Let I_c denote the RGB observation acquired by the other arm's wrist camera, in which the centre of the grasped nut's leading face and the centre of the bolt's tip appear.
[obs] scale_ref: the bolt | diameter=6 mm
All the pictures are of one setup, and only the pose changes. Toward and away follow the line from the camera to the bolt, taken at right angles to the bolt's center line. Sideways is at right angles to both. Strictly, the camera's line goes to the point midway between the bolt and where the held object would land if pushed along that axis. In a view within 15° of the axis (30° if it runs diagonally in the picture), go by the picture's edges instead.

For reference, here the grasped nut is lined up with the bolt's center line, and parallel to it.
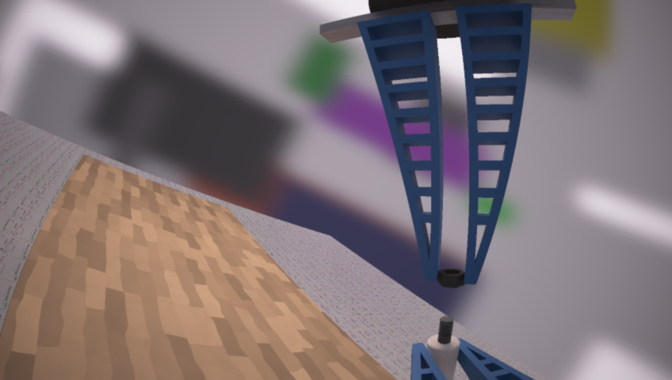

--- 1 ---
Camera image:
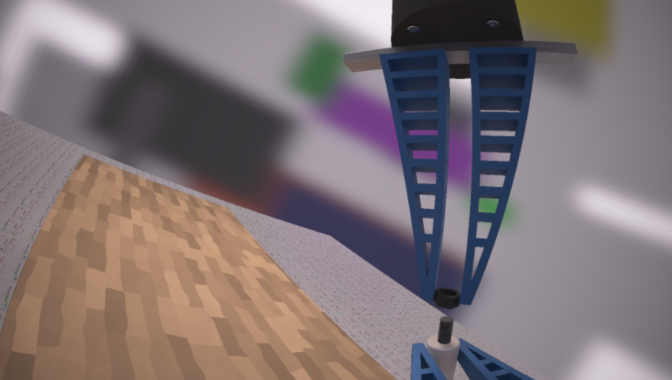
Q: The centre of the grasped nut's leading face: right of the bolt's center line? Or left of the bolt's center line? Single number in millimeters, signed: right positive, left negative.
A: -1.3
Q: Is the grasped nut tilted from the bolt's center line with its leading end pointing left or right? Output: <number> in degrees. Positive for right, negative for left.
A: -8
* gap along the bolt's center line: 6.4 mm

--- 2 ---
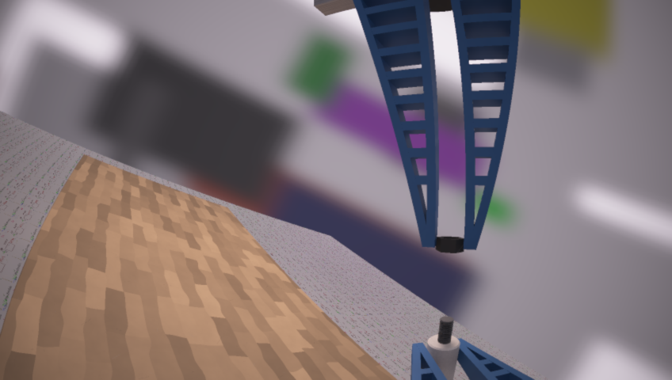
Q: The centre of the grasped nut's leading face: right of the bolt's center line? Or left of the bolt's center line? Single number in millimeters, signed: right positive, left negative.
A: -1.5
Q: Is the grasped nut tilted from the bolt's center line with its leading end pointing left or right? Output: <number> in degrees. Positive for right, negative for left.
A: -1
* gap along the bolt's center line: 29.8 mm

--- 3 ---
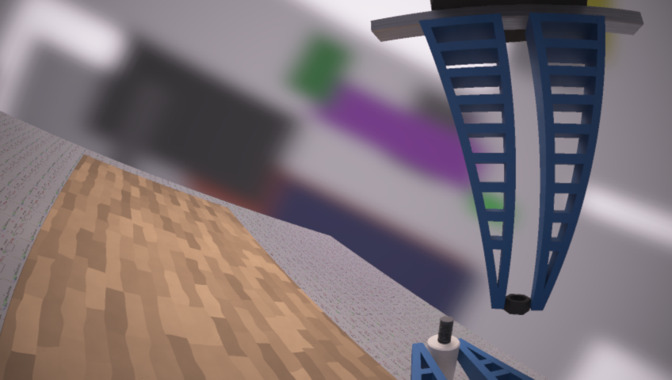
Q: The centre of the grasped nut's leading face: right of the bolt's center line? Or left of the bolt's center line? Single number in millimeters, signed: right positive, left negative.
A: 27.4
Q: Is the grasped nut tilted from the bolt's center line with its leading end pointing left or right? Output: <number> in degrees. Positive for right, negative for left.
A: 0
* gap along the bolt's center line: 7.8 mm

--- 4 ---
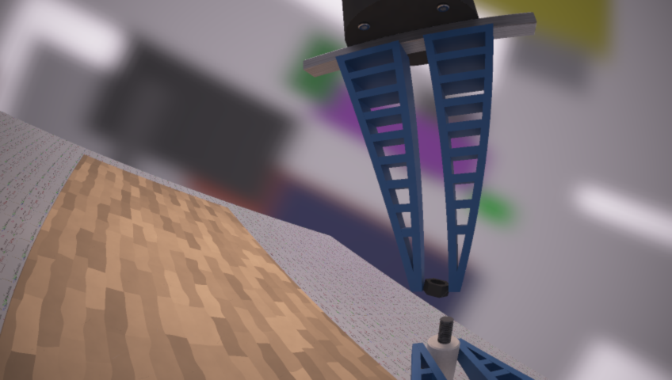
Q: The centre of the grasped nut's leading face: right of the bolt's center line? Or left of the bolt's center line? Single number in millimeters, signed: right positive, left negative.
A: -6.2
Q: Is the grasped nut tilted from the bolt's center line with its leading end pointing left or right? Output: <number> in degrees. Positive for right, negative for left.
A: -9
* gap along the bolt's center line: 9.6 mm

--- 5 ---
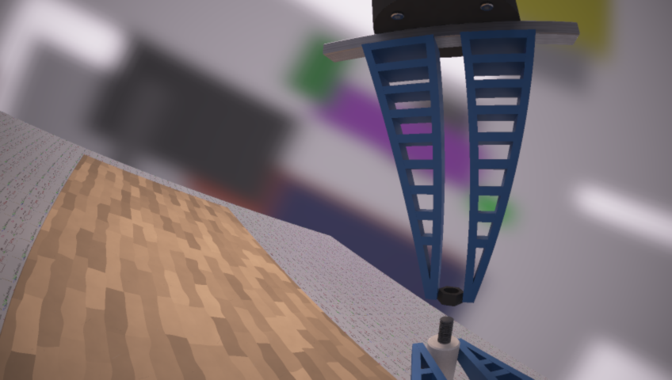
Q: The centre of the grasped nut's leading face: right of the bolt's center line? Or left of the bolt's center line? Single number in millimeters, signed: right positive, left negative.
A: 0.3
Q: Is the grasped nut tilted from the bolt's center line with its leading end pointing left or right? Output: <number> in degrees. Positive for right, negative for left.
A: -2
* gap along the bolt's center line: 6.2 mm

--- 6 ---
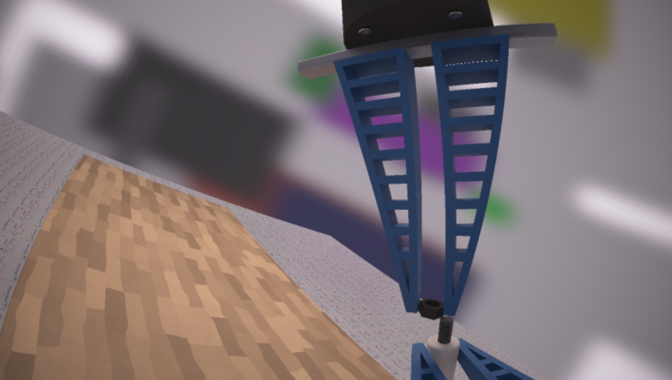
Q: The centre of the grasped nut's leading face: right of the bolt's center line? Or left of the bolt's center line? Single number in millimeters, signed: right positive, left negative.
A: -7.3
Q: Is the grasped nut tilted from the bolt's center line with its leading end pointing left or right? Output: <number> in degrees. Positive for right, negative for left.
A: -8
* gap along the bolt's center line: 0.9 mm

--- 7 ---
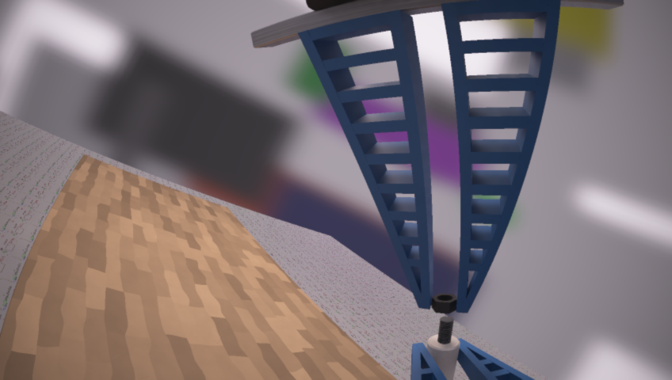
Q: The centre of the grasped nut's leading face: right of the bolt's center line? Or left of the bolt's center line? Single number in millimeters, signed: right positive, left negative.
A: -1.7
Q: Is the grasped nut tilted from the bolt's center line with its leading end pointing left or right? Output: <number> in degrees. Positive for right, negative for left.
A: 2
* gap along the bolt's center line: 4.0 mm
